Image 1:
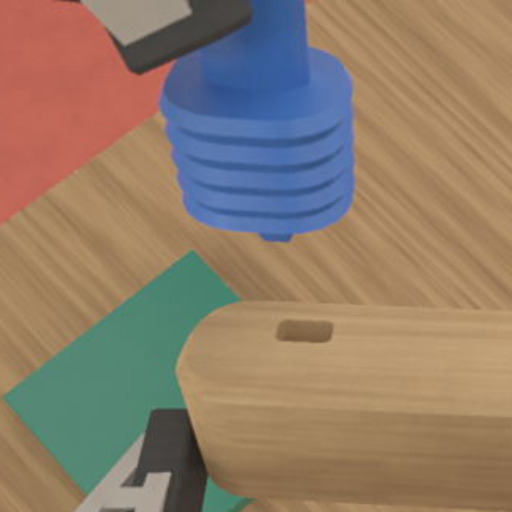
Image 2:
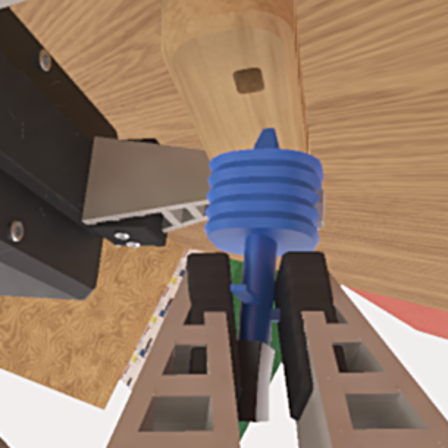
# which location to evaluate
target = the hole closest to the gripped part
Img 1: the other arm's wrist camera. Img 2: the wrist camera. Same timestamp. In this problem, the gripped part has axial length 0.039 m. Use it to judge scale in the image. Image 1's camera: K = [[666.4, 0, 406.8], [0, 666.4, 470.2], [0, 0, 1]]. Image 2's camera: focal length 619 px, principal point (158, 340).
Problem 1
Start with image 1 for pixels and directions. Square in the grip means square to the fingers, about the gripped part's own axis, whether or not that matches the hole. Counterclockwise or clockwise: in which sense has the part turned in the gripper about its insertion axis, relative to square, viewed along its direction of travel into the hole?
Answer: Counterclockwise
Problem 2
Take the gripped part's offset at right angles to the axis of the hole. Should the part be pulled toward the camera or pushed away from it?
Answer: pulled
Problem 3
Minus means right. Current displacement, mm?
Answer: 1.5 mm
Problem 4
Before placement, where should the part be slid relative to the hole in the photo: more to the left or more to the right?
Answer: It should be slid more to the right.
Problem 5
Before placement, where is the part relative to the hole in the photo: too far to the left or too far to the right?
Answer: It's too far to the left.
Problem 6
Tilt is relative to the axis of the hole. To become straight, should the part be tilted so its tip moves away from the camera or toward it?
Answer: It should be tilted so its tip moves toward the camera.
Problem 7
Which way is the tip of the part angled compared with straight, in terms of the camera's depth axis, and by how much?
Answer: Away from the camera, 7°
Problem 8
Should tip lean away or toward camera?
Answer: toward
